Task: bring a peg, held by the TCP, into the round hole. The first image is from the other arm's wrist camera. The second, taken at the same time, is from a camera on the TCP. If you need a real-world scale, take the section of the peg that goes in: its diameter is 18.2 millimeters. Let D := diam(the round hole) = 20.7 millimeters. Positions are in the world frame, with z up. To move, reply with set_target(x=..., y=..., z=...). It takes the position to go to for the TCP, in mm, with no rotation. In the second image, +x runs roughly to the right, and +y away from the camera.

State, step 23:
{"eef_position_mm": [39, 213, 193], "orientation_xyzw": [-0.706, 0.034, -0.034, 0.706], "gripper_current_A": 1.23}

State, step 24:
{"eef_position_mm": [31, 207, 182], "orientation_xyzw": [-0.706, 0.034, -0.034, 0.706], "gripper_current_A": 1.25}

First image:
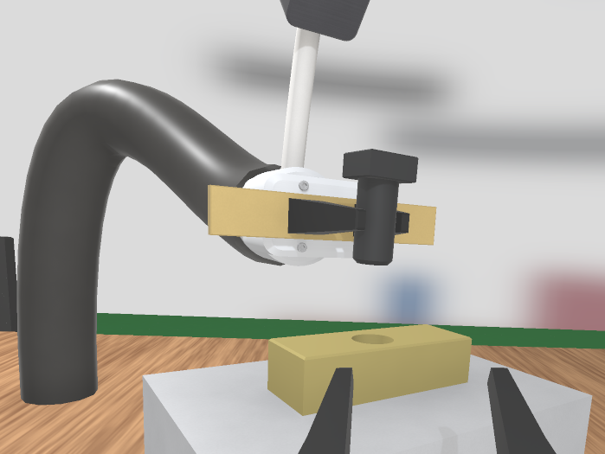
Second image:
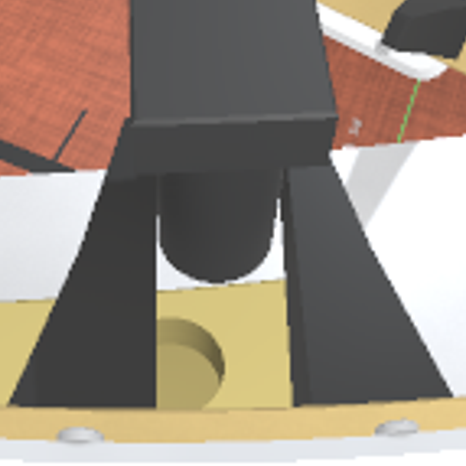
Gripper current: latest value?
1.25 A
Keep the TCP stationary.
set_target(x=31, y=207, z=182)
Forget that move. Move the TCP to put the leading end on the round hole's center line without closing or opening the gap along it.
set_target(x=23, y=200, z=182)
